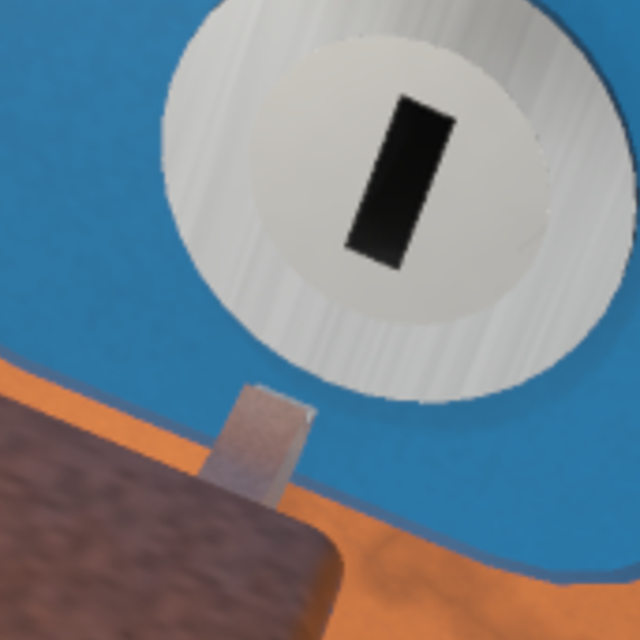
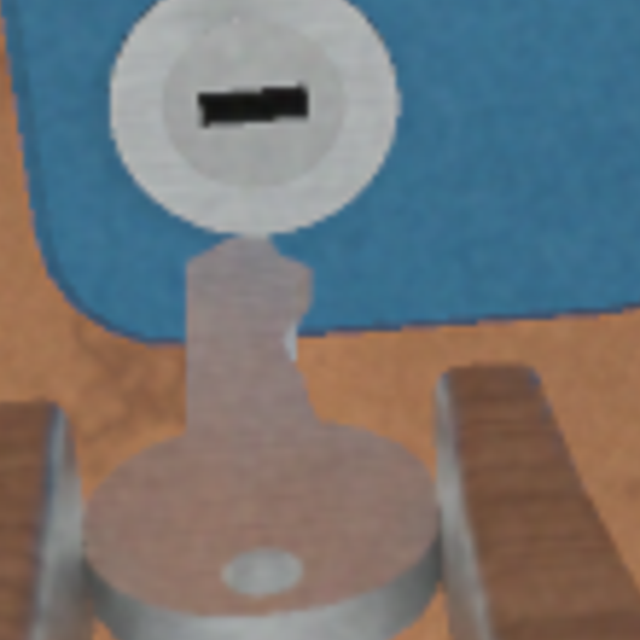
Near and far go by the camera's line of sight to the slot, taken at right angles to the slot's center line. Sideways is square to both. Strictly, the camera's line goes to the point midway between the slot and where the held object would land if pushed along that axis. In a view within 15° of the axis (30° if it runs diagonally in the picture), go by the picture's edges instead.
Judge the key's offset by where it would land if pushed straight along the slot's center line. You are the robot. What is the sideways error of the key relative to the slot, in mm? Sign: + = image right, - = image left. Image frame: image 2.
-0.8 mm
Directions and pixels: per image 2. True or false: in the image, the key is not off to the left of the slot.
False
